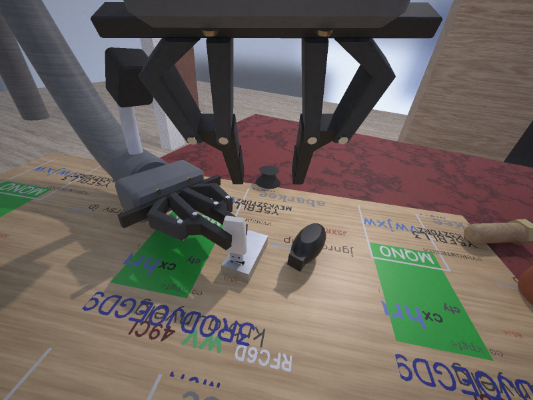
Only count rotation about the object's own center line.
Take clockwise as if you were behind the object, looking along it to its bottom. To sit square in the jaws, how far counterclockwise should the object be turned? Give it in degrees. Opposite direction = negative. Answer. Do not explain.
-29

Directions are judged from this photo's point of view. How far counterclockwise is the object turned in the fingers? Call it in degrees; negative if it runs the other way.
29
